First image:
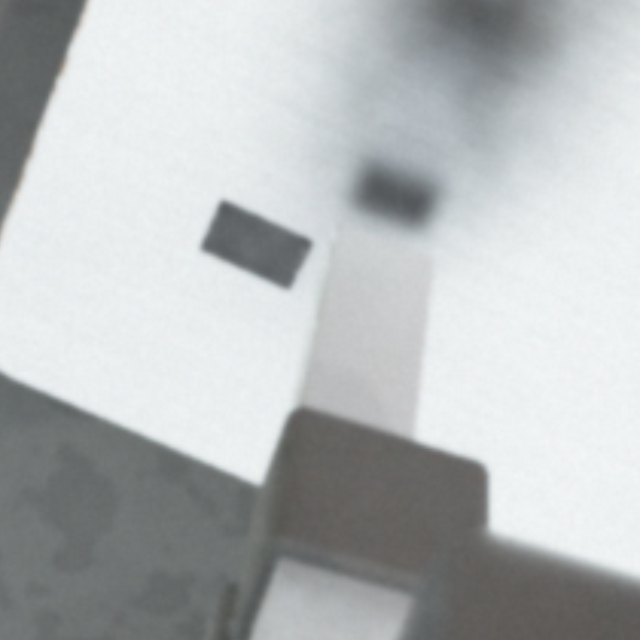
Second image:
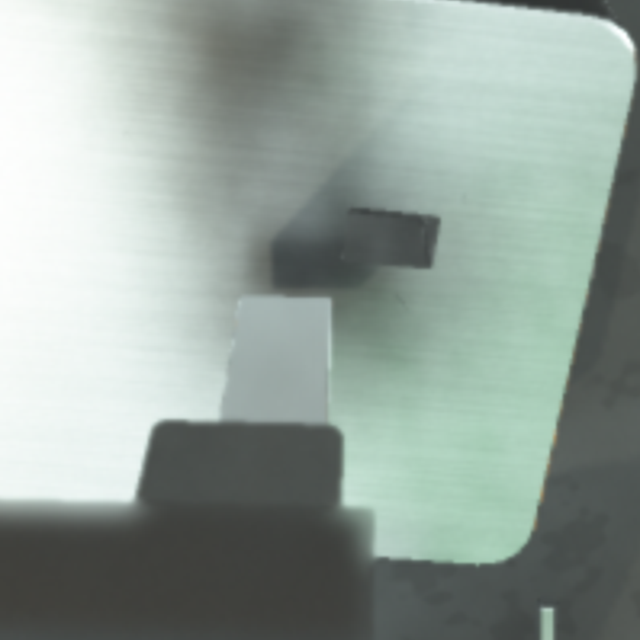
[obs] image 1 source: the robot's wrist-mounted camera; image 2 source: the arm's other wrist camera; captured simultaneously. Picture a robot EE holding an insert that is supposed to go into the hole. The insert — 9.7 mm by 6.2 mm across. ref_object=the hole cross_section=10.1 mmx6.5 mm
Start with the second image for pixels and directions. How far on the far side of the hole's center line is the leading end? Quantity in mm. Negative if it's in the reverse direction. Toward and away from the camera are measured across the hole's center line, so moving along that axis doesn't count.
5
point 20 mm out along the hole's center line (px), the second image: (403,325)
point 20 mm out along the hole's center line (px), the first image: (216,344)
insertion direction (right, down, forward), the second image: [-0.06, -0.53, 0.85]
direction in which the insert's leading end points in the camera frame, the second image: [-0.01, -0.49, 0.87]
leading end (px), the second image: (285,323)
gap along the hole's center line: 8 mm
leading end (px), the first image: (377,266)
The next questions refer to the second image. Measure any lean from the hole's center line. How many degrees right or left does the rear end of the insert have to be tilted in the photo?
3° right.
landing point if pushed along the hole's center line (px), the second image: (285,290)
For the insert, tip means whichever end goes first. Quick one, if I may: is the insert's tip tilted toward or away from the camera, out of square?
Away
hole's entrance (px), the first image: (256,245)
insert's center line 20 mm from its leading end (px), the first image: (357,384)
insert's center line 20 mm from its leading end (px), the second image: (275,415)
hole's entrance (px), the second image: (391,238)
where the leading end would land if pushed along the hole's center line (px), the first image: (386,231)
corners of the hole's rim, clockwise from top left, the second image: (348,206), (441,216), (432,269), (341,261)
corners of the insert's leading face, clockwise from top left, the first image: (337,222), (436,256), (415,309), (317,276)
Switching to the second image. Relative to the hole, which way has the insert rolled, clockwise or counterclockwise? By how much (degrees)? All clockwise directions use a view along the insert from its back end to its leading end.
counterclockwise, 6 deg
